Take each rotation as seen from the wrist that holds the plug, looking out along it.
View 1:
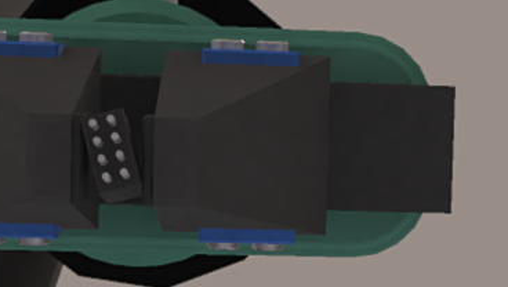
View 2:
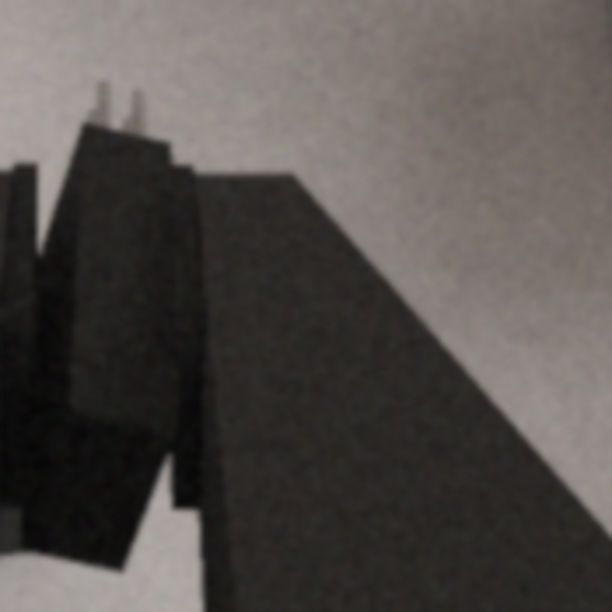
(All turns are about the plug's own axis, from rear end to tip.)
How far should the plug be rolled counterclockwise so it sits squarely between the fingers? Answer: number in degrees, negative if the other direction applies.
15
